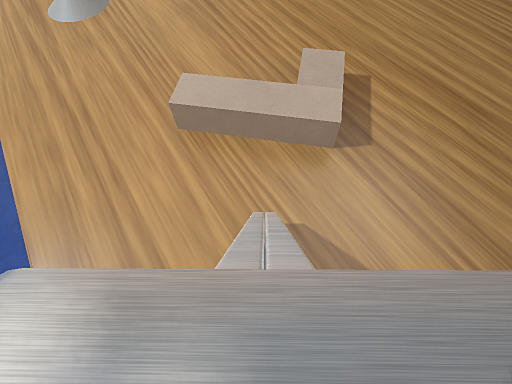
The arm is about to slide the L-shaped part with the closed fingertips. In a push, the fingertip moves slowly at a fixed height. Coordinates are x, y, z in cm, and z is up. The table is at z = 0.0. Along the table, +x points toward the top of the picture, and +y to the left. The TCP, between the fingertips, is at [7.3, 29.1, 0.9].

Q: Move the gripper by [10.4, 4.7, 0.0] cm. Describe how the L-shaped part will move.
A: It slides, and turns clockwise by about 30° (seen from above).
